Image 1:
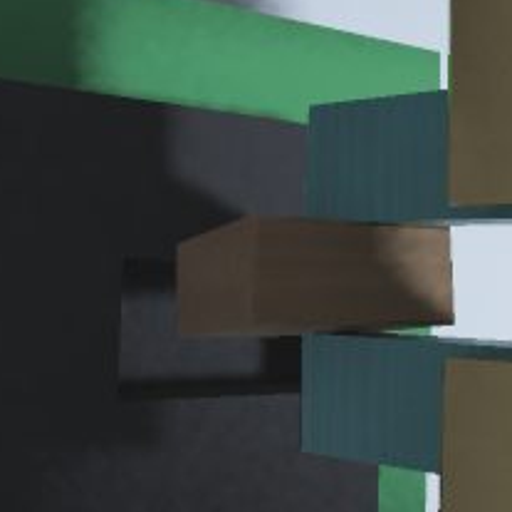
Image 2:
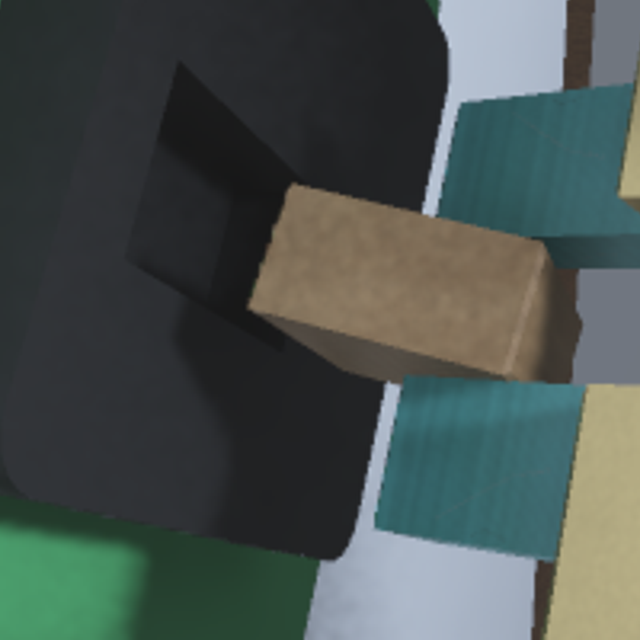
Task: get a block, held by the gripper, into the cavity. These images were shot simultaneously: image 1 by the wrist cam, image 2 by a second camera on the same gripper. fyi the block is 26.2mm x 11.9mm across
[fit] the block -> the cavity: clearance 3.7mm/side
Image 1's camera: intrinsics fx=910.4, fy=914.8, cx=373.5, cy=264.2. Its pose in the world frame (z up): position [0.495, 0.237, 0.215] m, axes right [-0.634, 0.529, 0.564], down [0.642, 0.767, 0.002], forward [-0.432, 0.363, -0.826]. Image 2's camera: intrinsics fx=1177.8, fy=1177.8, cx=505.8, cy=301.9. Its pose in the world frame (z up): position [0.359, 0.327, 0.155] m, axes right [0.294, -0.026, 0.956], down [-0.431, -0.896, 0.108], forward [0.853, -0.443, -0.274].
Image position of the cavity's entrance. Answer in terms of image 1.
[234, 329]

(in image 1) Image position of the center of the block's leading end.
[269, 292]

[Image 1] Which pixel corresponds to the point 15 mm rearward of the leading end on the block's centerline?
[321, 281]

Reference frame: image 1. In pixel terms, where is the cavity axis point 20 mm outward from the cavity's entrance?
[303, 338]

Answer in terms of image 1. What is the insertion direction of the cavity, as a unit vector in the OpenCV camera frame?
[-0.56, 0.00, 0.83]

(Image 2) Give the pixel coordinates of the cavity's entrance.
[235, 222]

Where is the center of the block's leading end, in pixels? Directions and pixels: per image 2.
[315, 284]

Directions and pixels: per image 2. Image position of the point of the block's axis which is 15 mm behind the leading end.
[455, 320]

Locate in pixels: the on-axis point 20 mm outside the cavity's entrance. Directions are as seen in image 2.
[418, 241]

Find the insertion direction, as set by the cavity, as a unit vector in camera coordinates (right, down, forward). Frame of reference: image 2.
[-0.96, -0.11, 0.27]

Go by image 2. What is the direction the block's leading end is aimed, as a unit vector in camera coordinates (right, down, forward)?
[-0.94, -0.23, 0.25]

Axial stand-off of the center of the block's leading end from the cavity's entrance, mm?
10 mm

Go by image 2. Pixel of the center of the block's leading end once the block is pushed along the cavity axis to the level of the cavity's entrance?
[222, 274]

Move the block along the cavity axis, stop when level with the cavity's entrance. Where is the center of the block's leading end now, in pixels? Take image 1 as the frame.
[236, 290]

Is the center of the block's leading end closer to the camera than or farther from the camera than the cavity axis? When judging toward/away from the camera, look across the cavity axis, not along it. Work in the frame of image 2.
Closer

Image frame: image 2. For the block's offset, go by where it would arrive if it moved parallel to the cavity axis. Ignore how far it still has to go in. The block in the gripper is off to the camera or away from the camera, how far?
To the camera, 2 mm.

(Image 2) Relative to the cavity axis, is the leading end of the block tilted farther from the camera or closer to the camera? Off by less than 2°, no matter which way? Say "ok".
ok

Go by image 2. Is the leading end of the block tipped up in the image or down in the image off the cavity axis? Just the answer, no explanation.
Up

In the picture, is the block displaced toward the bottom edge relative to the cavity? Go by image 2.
Yes

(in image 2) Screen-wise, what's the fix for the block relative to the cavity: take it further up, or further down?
Take it further up on the screen.

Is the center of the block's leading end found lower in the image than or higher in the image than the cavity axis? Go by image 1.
Higher

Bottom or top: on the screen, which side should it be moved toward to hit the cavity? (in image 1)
bottom
